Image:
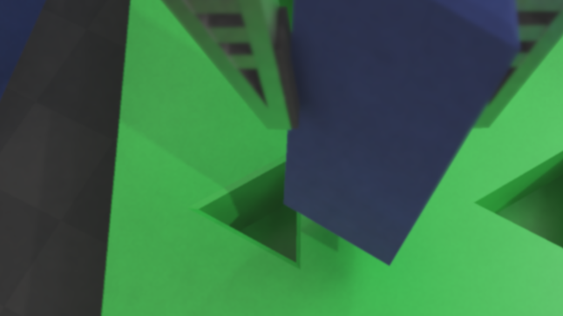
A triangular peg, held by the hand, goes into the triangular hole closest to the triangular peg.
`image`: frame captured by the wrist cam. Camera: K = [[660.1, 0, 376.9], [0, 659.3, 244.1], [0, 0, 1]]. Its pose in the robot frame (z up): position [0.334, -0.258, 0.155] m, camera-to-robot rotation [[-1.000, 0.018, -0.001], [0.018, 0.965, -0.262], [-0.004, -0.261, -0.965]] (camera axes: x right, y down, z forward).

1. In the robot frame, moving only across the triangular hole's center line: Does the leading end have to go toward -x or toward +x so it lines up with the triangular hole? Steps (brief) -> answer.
Move to the right ≈ -16.8 mm, along [-0.95, -0.31, 0.00]
Move further from the camera ≈ 9.7 mm, along [0.31, -0.95, 0.00]
x: -16.8 × -0.95 + 9.7 × 0.31 = 19.0 mm
Answer: +x
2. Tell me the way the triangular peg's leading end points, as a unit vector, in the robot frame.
[0.16, 0.05, -0.99]
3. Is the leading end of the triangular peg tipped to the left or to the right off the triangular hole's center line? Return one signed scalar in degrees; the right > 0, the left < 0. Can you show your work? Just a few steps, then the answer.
Leading end at (353,209)
50 mm back along its center line: (401,60)
If it were straight, that would be at (337,77)
The difference has a component of 67.6 px to the right
At about 8.27 px/mm, that's 67.6 / 8.27 = 8.2 mm
Its tail end leans asin(8.2 / 50) = 9° that way, so its leading end points to the left
Answer: -9
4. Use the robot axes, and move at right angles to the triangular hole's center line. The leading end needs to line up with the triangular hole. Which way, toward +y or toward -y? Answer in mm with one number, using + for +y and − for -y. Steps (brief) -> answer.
Move to the right ≈ -16.8 mm, along [-0.95, -0.31, 0.00]
Move further from the camera ≈ 9.7 mm, along [0.31, -0.95, 0.00]
y: -16.8 × -0.31 + 9.7 × -0.95 = -4.0 mm
Answer: -4.0
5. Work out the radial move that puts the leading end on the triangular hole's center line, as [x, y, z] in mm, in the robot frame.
[19.0, -4.0, 0.0]
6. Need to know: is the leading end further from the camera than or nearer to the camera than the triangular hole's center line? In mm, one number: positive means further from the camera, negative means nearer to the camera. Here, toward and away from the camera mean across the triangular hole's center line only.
-9.7
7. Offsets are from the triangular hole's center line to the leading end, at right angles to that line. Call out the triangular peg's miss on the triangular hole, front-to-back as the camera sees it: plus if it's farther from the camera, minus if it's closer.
-9.7 mm
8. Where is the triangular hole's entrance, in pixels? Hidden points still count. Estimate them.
(263,206)
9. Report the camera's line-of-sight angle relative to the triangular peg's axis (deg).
22°
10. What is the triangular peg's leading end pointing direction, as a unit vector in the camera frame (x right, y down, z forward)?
[-0.15, 0.31, 0.94]
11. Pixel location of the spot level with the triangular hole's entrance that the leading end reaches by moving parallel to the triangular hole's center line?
(355,223)
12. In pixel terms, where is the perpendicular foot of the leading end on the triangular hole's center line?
(255,191)
